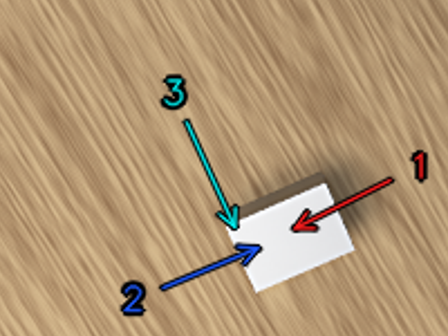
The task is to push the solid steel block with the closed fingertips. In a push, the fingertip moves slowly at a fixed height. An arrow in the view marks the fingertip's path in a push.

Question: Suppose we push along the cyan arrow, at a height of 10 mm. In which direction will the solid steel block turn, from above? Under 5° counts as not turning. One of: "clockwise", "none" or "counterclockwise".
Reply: counterclockwise
